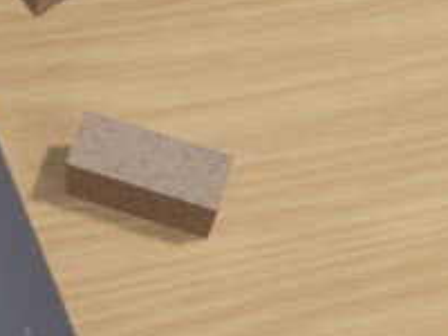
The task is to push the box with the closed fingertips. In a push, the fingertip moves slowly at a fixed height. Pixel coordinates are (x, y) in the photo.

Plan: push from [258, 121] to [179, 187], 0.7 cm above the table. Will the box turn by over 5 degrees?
Yes.
